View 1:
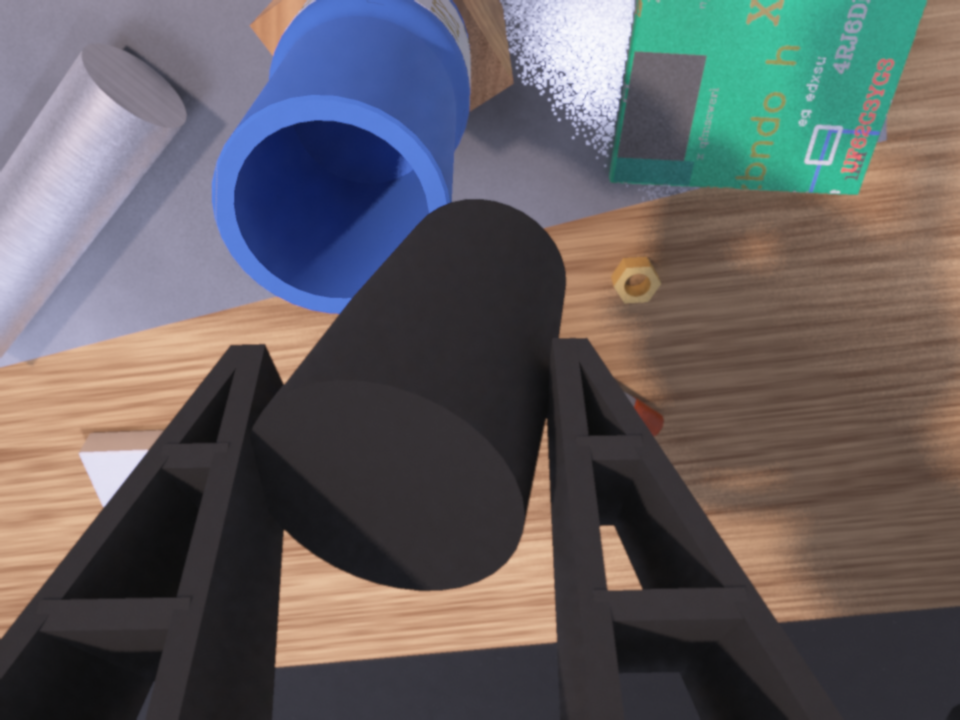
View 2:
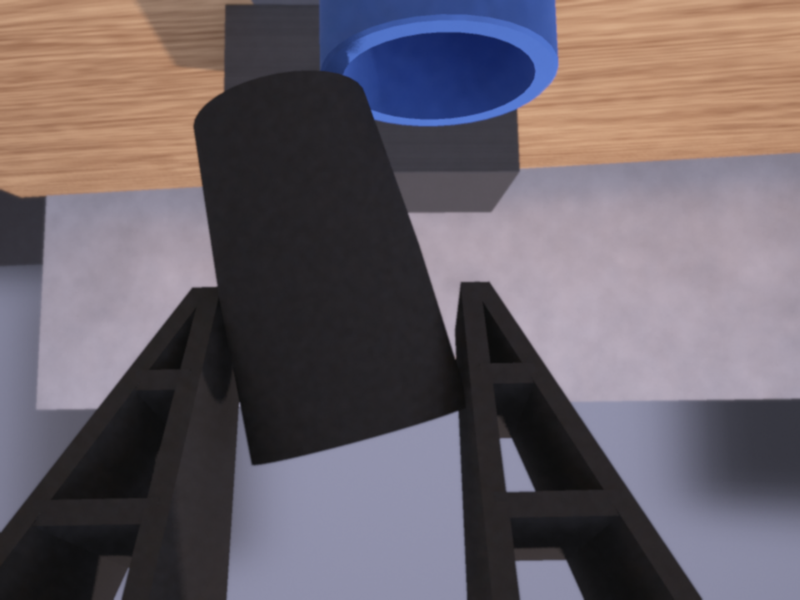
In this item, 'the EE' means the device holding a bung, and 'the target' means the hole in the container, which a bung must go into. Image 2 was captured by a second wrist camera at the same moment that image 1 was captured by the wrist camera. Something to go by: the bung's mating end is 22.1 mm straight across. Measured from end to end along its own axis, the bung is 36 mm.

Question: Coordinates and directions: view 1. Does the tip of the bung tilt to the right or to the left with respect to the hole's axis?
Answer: right

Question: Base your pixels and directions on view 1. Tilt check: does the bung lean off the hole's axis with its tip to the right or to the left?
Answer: right

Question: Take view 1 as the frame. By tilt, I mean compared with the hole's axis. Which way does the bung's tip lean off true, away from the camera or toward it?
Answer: Toward

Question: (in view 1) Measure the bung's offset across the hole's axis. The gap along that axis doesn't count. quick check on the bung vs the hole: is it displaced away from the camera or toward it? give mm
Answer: away from the camera, 1.6 mm

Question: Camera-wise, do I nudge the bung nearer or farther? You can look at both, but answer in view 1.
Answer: nearer
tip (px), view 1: (483, 275)
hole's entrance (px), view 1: (332, 215)
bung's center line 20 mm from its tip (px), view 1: (436, 378)
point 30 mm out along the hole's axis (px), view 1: (283, 364)
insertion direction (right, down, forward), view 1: [-0.01, -0.59, 0.81]
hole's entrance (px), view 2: (438, 81)
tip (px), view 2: (281, 116)
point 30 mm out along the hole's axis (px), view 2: (444, 330)
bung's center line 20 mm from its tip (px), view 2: (325, 287)
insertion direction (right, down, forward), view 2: [-0.02, -0.99, 0.12]
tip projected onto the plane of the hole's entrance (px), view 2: (281, 64)
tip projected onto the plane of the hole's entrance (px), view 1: (483, 251)

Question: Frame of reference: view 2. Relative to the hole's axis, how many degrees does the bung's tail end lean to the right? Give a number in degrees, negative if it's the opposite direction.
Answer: +14

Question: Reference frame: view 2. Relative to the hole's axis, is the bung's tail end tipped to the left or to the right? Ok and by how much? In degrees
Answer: 14° right
